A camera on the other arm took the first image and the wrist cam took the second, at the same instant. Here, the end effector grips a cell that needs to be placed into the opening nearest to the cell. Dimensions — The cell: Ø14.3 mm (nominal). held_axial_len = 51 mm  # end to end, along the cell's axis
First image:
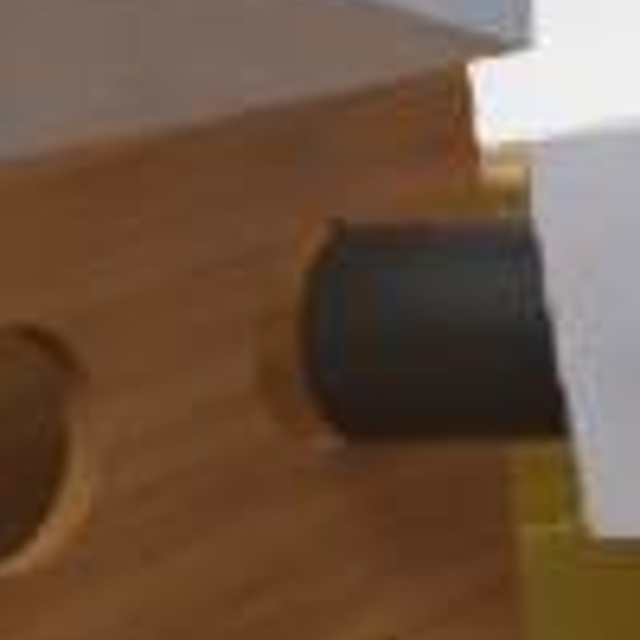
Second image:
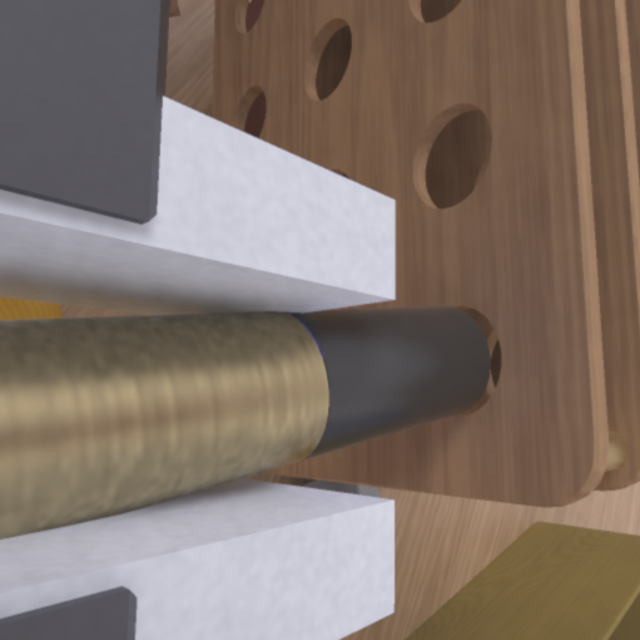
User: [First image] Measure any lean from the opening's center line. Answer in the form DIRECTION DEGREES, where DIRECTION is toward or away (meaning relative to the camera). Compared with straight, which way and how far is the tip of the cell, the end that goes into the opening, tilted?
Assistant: toward 7
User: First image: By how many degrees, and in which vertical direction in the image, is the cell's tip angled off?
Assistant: 6° down
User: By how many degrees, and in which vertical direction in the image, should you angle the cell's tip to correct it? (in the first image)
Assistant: 6° up
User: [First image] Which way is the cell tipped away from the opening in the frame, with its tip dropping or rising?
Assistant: dropping
